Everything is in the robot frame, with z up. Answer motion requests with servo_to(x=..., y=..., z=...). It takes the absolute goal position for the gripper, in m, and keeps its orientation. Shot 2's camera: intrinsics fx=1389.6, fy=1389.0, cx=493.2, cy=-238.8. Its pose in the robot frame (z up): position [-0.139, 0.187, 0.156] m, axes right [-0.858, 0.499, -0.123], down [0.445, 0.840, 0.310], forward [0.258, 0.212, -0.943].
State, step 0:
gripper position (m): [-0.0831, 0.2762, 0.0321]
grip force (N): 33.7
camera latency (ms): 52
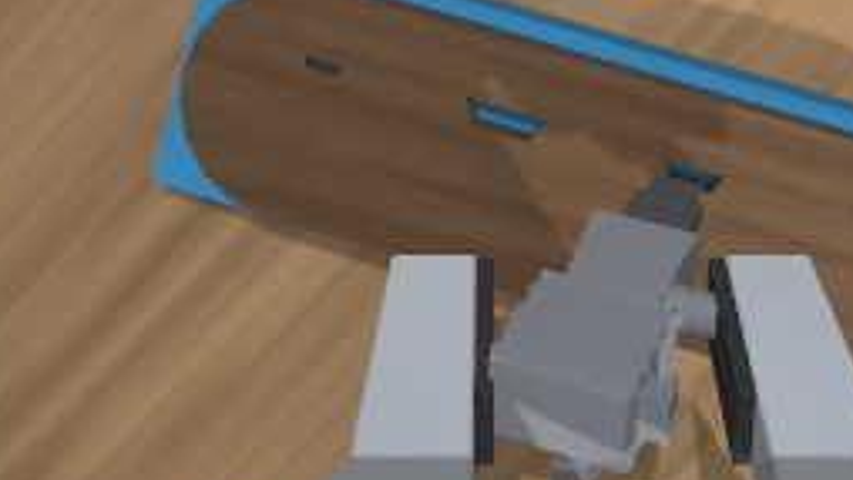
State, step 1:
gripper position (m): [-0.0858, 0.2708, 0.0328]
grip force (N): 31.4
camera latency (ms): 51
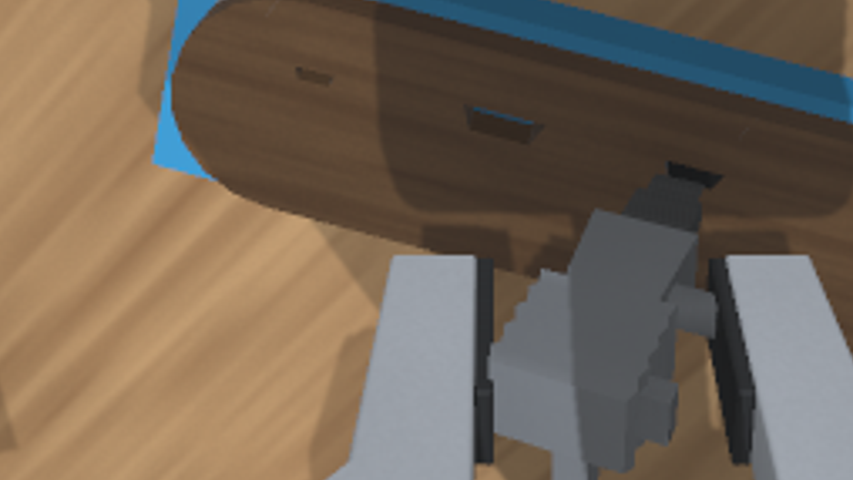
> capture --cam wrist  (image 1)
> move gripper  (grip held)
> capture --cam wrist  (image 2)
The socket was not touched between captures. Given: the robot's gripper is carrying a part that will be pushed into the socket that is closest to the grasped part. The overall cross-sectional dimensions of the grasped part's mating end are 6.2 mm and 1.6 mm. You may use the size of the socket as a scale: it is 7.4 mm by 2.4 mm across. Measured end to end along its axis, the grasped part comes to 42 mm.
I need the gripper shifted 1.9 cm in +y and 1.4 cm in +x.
servo_to(x=-0.0718, y=0.2898, z=0.0328)

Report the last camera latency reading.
51 ms

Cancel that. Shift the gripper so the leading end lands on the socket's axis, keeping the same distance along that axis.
servo_to(x=-0.0873, y=0.2709, z=0.0328)

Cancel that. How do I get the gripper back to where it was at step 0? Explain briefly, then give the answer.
Now at [-0.0858, 0.2708, 0.0328]
Move by [0.0027, 0.0054, -0.0007]
x: -0.0858 + 0.0027 = -0.0831
y: 0.2708 + 0.0054 = 0.2762
z: 0.0328 - 0.0007 = 0.0321
Answer: servo_to(x=-0.0831, y=0.2762, z=0.0321)
